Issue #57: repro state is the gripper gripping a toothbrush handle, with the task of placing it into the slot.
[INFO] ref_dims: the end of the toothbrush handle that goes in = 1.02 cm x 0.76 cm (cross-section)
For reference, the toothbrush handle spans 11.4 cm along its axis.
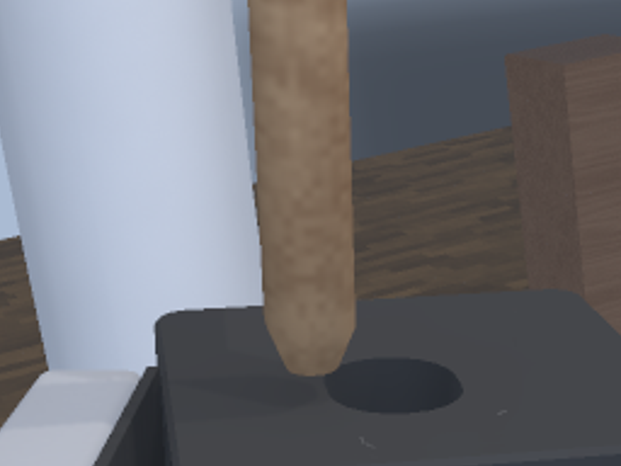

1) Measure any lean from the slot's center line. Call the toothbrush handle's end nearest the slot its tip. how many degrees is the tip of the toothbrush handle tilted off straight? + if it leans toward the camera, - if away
-2°

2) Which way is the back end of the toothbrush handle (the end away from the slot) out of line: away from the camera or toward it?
Toward it

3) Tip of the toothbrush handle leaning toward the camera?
No

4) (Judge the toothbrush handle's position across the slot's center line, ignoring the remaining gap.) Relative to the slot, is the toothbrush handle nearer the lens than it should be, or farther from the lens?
Nearer

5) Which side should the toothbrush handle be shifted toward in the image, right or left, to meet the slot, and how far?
Right, 7.2 mm

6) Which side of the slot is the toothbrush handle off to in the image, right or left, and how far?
Left, 7.2 mm

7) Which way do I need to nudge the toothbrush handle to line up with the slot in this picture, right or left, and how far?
Right, 7.2 mm
